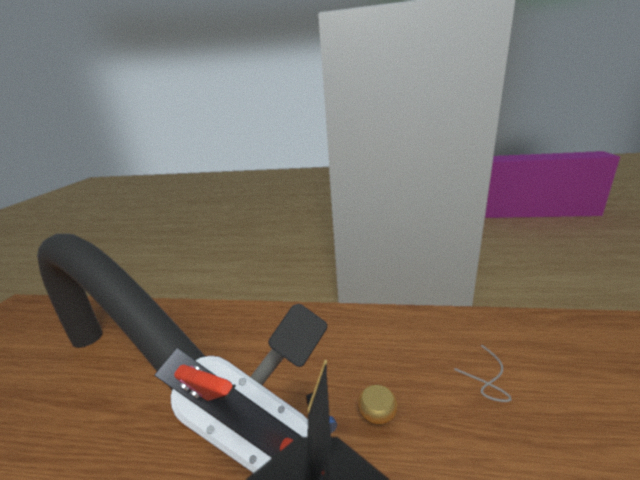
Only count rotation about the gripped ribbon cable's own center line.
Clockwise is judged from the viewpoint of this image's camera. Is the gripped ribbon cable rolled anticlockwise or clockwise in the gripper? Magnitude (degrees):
19 deg clockwise

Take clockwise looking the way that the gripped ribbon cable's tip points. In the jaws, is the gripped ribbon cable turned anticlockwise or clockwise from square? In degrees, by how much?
19 deg clockwise

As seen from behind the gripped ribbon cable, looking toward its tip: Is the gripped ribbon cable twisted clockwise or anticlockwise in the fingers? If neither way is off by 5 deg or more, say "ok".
clockwise
